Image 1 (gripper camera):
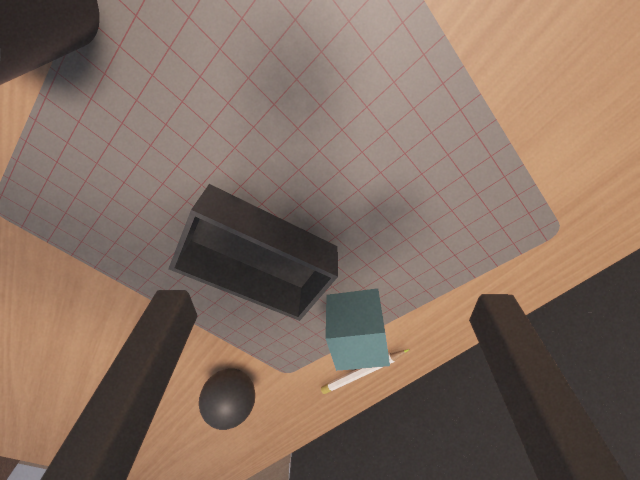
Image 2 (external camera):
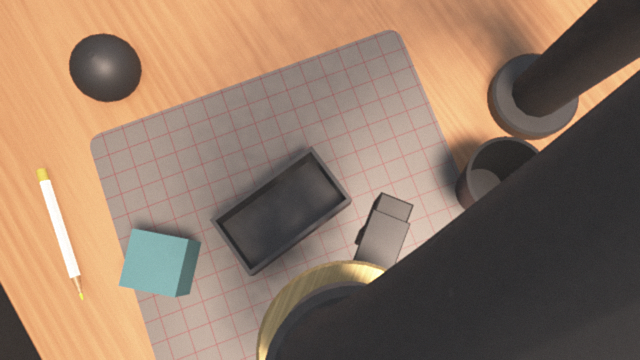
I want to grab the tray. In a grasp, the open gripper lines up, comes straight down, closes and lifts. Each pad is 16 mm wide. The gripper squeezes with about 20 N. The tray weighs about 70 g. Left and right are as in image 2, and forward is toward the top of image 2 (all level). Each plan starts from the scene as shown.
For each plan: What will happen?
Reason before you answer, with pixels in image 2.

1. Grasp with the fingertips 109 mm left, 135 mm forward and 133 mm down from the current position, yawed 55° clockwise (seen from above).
Open fingertips: (176, 180) and (278, 158)
Their height above the table: 10 mm
Way in: clear.
Between the pads: nothing. They close 10 mm to the side of it.
Answer: The fingers miss it, and close on air.

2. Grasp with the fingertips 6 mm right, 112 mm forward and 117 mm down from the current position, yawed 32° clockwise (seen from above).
Open fingertips: (295, 220) and (382, 157)
Their height above the table: 25 mm
Way in: clear.
The fingers overlap it by 15 mm from their tips.
Width at the pads: 3 mm
Once gripped, the pads press on it head-on.
Weight: about 70 g
Center of mass: (283, 212), 61 mm horizontally from the middle of where it's gripped
The pads can hold that.
Answer: It's held firmly, and lifts cleanly.

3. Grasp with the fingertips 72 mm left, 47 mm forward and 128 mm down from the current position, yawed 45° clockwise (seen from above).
Open fingertips: (210, 276) and (310, 234)
Their height above the table: 14 mm
Way in: a finger hits the tray at (317, 221).
Answer: A finger hits the tray on the way in.
